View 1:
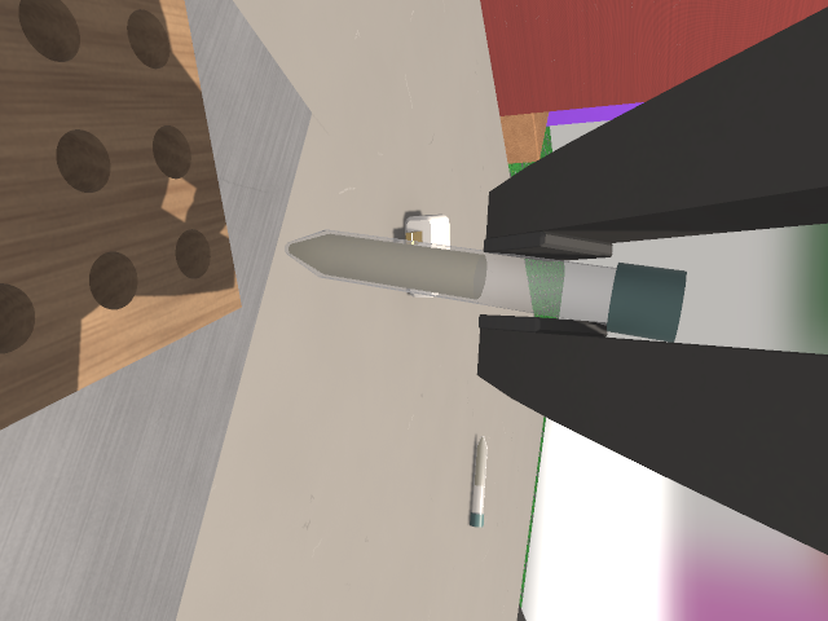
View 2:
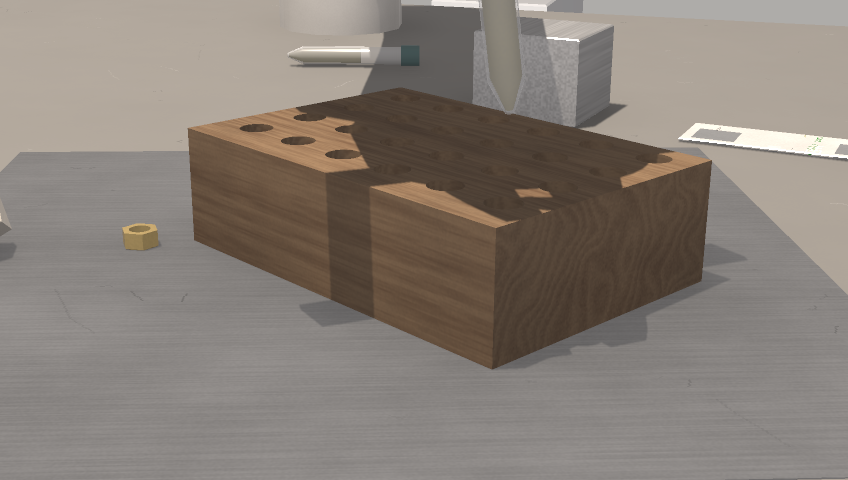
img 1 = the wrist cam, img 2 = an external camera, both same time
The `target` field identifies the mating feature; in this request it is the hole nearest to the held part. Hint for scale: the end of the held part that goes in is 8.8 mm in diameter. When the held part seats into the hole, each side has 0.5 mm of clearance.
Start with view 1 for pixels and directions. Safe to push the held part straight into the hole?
No. Tilt the held part's tail end 8 degrees up in the image, pivoting on its tip. Move the held part 0.8 mm down in the image. Then push it straight in.
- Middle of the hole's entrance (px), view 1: x=193, y=254
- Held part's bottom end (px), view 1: x=287, y=248
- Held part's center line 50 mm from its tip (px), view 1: x=560, y=289
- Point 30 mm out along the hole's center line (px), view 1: x=326, y=252
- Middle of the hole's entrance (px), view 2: x=503, y=203
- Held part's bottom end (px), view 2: x=509, y=112
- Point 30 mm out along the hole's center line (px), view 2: x=507, y=77
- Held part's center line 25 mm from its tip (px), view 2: x=498, y=6
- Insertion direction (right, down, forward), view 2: [-0.01, 0.94, 0.33]
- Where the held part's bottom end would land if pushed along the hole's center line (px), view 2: x=507, y=202
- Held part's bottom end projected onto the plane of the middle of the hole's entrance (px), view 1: x=194, y=250
